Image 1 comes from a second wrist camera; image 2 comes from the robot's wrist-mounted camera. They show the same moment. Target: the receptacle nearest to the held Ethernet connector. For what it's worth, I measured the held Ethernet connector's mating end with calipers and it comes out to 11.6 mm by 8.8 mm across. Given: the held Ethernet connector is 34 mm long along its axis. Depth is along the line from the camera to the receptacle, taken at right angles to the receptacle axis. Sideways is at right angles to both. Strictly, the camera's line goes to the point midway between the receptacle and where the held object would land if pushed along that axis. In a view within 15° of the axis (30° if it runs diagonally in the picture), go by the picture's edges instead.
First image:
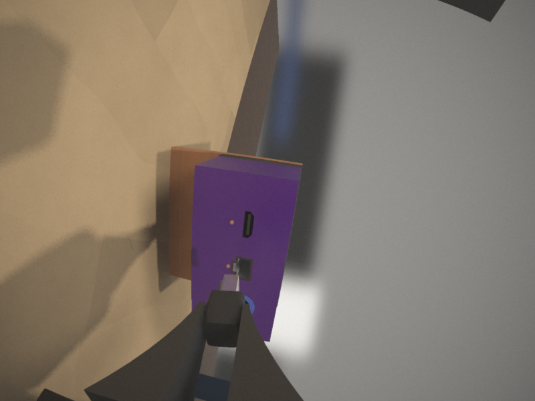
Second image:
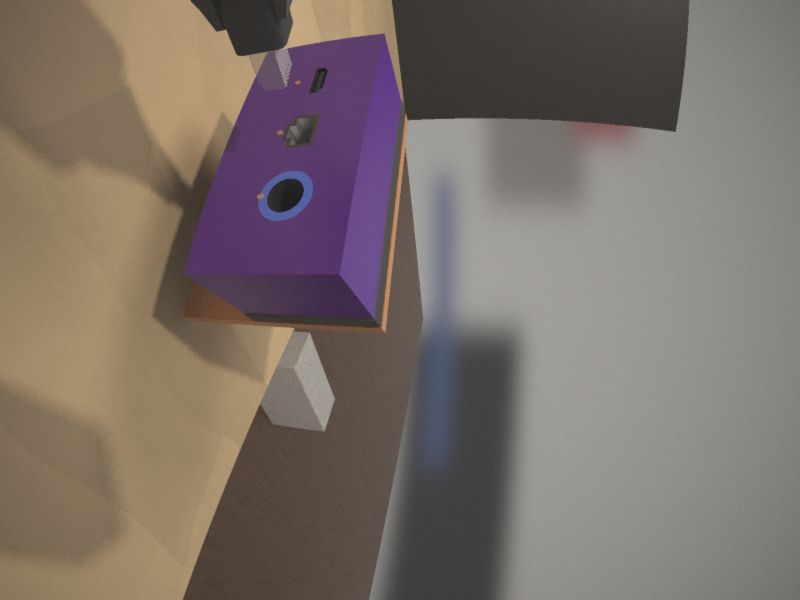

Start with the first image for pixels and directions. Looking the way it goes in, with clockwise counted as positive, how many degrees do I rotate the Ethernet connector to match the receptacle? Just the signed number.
+6
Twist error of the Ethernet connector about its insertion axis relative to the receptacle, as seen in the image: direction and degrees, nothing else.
counterclockwise 6°
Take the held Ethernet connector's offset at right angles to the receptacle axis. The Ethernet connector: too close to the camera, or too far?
Too close
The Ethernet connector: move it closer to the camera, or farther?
Farther
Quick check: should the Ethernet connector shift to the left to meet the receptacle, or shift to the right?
It should shift to the right.
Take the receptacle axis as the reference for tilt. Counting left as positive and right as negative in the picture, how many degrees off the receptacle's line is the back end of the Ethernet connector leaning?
-8°
